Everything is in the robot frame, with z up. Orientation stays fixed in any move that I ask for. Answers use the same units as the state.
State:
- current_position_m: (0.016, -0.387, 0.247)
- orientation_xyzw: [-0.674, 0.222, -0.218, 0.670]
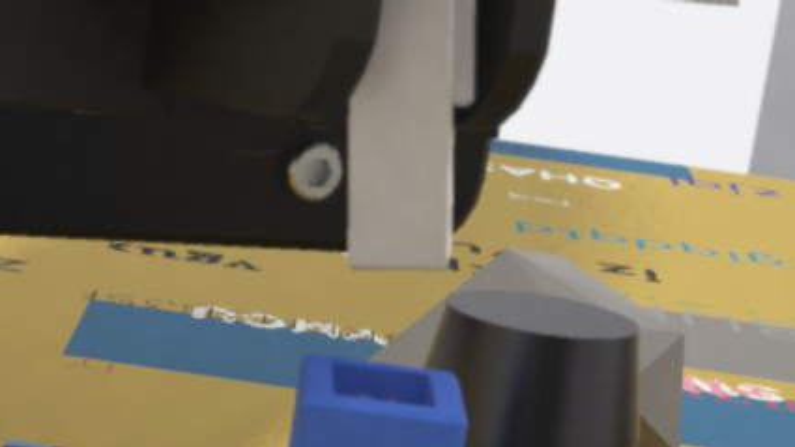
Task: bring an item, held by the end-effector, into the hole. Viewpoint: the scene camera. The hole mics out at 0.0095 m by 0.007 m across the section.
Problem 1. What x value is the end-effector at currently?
0.016
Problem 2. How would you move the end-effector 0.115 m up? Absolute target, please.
(0.016, -0.387, 0.362)
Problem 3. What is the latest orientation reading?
[-0.674, 0.222, -0.218, 0.670]
